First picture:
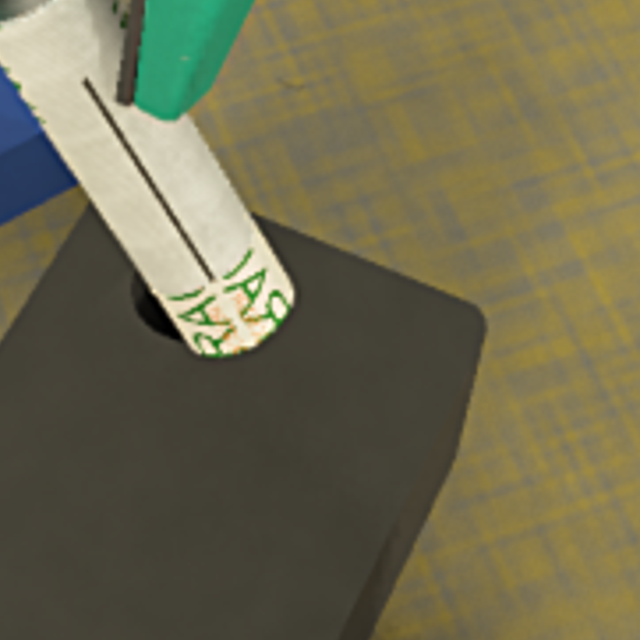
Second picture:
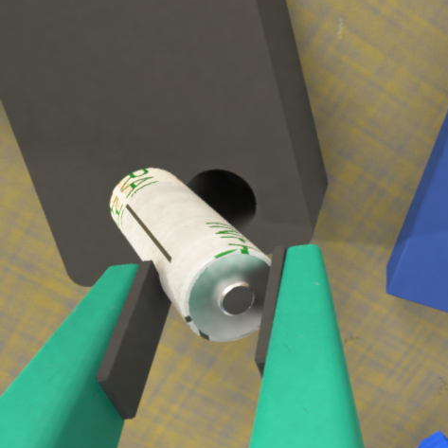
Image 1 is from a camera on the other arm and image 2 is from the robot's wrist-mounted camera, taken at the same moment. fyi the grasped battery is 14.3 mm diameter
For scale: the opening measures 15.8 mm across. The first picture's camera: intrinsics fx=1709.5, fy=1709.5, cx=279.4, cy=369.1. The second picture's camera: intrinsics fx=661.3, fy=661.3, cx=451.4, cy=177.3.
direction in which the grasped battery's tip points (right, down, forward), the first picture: [0.42, 0.67, 0.61]
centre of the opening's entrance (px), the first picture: [192, 288]
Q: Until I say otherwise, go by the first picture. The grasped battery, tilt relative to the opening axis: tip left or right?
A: right
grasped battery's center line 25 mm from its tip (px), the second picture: [184, 241]
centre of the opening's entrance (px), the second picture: [219, 203]
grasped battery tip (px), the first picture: [240, 315]
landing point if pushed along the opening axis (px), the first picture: [241, 355]
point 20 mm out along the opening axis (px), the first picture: [186, 202]
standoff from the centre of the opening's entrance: 10.4 mm
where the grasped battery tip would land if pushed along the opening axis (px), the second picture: [165, 185]
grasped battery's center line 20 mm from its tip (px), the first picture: [164, 194]
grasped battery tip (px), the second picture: [148, 202]
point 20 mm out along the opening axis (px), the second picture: [193, 239]
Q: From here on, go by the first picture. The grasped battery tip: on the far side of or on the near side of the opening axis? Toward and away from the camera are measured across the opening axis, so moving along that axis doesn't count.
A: near side
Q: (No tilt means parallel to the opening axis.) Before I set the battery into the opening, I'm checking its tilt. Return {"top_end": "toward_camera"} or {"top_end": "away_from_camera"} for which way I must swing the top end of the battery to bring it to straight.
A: {"top_end": "toward_camera"}
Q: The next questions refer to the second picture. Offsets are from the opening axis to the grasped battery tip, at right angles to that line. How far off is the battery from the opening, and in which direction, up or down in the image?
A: 4.4 mm up
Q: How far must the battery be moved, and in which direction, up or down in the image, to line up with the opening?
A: 4.4 mm down
